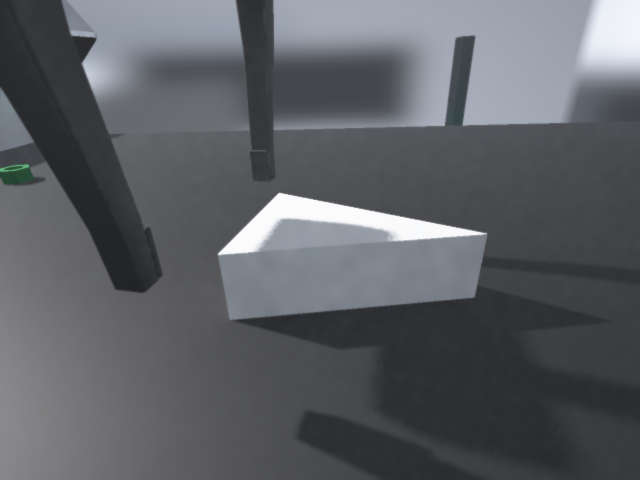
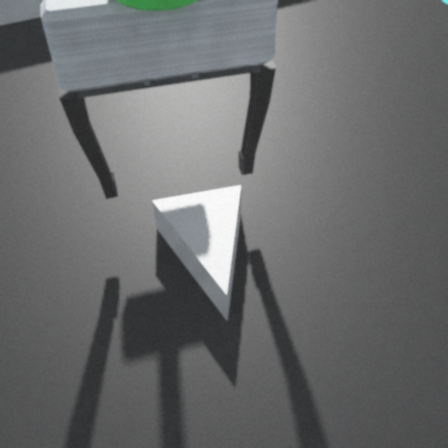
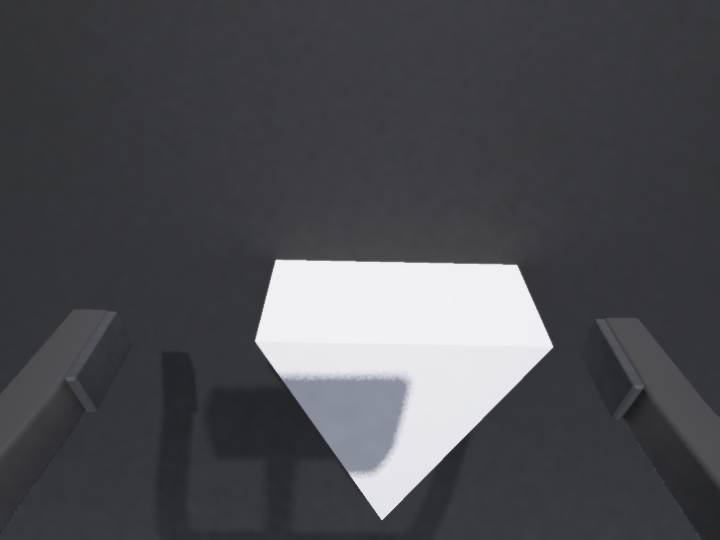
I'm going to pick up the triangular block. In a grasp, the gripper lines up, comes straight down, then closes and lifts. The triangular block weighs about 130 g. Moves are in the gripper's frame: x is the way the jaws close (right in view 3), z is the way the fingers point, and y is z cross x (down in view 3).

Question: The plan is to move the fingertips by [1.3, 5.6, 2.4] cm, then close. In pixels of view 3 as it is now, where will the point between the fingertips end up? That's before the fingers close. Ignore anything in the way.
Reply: [391, 390]

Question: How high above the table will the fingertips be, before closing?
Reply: 1.6 cm

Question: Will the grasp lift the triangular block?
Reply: Yes.

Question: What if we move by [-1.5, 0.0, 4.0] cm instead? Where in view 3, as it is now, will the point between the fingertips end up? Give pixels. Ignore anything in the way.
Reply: [308, 233]

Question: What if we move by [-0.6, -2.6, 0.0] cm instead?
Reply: [328, 237]
